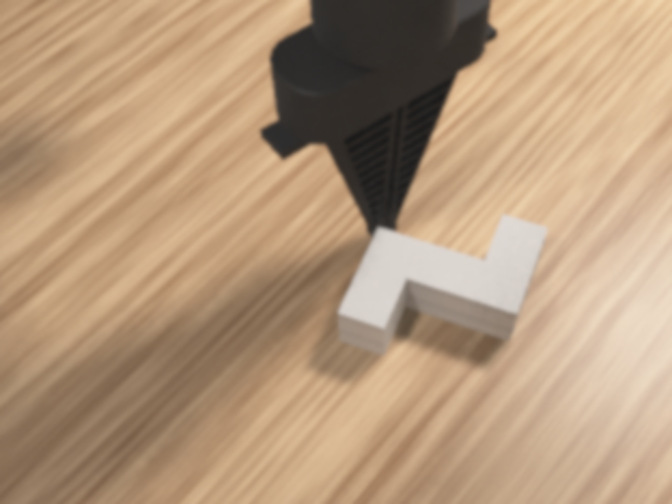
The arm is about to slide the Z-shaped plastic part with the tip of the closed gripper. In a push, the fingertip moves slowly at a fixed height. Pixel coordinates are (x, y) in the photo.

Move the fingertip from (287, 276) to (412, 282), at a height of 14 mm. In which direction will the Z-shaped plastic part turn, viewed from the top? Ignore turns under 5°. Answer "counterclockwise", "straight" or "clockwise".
straight
